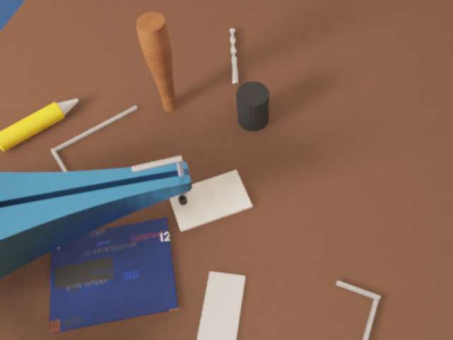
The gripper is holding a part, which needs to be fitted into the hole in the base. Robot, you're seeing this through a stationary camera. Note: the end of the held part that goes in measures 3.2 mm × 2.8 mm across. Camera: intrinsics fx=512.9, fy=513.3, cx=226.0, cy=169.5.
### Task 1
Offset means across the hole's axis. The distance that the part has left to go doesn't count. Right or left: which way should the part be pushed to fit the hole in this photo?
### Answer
It should be pushed to the left.
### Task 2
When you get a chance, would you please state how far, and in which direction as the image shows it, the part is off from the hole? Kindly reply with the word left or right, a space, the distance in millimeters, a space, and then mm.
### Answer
right 2 mm
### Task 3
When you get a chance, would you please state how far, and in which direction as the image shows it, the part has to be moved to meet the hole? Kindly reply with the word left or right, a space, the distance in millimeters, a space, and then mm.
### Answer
left 2 mm
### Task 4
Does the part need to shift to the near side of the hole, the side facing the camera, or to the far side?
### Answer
far
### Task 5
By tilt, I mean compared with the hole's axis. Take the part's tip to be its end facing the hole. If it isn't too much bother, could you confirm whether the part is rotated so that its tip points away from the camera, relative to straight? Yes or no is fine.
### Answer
Yes
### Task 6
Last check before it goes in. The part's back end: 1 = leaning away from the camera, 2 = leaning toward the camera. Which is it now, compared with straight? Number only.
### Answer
2
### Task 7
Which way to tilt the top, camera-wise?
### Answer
Away from the camera.
